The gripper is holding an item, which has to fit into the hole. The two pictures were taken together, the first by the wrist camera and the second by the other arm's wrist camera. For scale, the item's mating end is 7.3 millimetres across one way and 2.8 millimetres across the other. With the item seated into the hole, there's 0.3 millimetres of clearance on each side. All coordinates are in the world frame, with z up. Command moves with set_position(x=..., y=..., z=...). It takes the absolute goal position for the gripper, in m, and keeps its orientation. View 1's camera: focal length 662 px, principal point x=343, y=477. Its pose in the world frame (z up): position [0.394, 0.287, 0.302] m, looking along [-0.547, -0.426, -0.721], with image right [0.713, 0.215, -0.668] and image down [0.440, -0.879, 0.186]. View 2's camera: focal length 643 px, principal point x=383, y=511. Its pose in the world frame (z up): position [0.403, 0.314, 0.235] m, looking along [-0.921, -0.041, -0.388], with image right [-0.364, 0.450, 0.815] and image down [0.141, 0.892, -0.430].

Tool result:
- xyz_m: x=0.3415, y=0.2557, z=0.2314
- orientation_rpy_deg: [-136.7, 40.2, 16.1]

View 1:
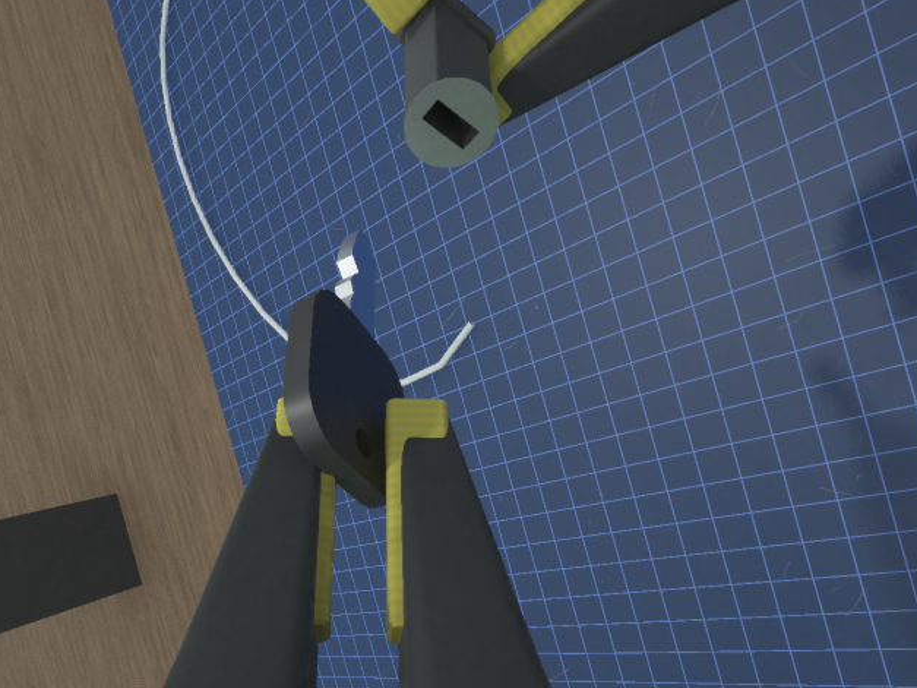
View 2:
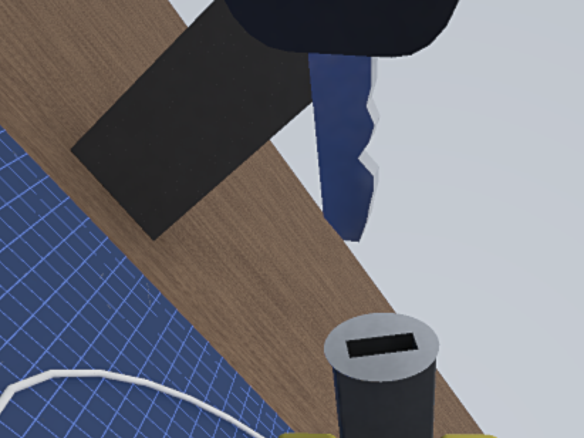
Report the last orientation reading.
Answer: [-136.7, 40.2, 16.1]
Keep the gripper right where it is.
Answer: set_position(x=0.3415, y=0.2557, z=0.2314)
